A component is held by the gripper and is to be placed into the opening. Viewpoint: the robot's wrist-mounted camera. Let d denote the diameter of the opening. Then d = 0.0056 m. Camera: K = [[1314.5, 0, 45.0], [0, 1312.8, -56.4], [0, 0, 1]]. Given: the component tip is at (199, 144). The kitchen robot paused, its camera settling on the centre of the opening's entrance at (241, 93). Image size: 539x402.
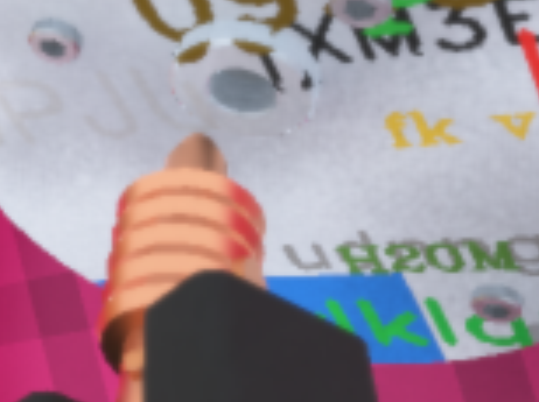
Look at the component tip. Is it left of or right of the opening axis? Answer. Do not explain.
left
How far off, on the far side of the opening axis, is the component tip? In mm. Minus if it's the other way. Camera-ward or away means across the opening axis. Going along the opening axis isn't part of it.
2.1
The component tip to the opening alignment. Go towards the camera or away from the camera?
towards
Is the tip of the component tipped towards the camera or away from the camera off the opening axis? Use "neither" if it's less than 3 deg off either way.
away
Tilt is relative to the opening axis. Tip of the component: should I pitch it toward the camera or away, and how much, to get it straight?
Toward, 9°
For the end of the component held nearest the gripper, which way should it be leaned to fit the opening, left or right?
left
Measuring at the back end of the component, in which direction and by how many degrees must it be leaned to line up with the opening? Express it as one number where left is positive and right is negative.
+5°
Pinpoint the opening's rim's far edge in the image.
(236, 113)
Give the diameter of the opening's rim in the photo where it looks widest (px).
69 px
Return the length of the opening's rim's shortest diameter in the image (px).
42 px
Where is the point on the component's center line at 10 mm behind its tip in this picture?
(188, 239)
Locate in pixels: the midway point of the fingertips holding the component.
(168, 390)
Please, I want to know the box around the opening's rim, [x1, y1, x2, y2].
[207, 70, 275, 114]
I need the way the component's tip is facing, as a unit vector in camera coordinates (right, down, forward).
[0.17, -0.59, 0.79]
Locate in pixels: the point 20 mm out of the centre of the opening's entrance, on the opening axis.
(194, 306)
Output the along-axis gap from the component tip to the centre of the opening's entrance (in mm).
4.6 mm
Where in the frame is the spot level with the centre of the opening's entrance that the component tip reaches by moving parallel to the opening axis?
(209, 101)
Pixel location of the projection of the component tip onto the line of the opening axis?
(231, 137)
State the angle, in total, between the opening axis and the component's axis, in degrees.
10 deg
